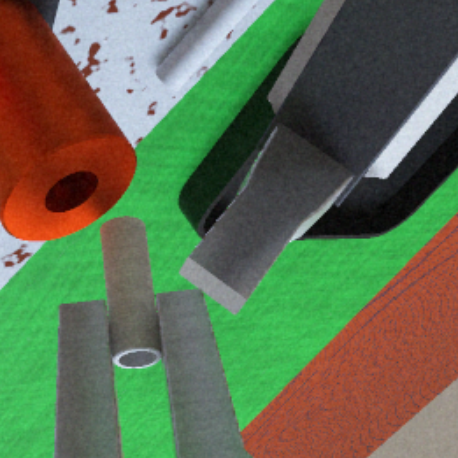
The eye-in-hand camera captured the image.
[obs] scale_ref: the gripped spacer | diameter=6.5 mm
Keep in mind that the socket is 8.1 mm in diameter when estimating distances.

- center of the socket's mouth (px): [71, 192]
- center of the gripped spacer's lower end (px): [122, 228]
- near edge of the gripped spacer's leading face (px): [116, 217]
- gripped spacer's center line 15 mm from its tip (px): [133, 322]
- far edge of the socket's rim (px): [80, 205]
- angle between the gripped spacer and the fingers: 0.0 degrees
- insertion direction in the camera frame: [-0.47, -0.72, 0.51]
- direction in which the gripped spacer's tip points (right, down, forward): [-0.09, -0.83, 0.55]
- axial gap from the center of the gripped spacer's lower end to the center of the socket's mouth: 3 mm
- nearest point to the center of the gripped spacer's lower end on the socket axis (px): [81, 208]
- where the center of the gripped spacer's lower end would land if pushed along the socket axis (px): [112, 213]
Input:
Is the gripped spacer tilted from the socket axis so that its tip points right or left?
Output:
right
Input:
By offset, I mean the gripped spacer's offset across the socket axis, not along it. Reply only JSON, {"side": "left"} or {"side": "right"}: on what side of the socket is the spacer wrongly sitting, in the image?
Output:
{"side": "right"}
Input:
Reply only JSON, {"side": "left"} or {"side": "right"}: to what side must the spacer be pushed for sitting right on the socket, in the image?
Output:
{"side": "left"}
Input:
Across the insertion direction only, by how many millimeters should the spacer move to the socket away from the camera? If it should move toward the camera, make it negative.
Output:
-11 mm
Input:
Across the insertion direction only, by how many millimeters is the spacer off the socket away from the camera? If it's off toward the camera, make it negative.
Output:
+11 mm
